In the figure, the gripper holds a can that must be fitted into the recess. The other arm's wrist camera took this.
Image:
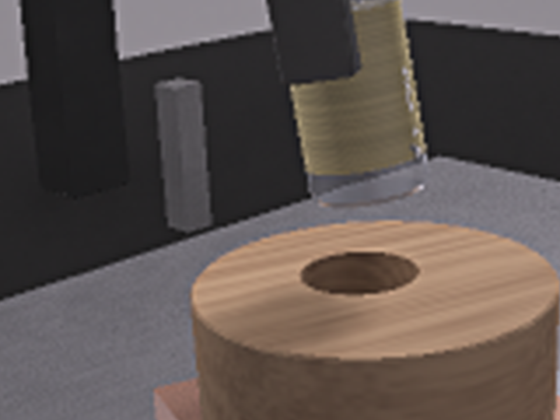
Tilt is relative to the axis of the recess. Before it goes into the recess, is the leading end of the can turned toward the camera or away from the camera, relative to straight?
toward
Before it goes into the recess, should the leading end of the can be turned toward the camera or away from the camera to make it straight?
away
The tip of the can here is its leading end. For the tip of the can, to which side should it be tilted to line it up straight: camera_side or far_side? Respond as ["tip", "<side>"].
["tip", "far_side"]
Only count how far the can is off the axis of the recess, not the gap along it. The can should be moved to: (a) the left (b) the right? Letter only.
a
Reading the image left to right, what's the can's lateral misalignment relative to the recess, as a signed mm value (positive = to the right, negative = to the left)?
+4 mm
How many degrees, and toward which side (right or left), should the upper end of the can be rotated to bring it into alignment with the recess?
7.5° to the right
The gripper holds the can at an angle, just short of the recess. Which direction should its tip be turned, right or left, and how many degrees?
Left, 7.5 degrees
